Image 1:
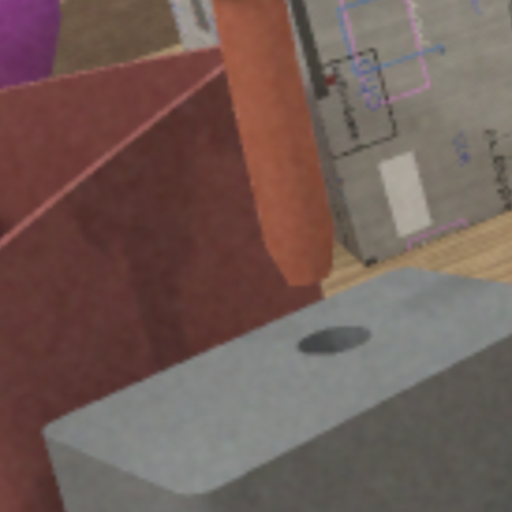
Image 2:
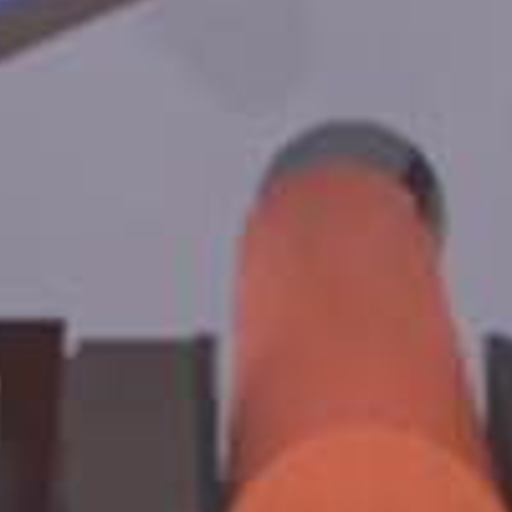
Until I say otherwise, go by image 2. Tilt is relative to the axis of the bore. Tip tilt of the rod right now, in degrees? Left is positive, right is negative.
-2.1°

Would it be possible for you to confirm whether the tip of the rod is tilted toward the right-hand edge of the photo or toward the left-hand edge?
It is tilted toward the right-hand edge.

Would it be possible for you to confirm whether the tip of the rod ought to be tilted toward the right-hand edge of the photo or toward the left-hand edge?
It ought to be tilted toward the left-hand edge.

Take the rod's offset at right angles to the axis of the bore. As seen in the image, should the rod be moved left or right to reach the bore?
Right

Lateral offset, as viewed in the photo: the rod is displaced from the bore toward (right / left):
Left

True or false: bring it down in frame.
True

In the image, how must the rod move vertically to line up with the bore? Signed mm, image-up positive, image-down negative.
-1.2 mm

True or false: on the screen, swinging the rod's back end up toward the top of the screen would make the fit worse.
True
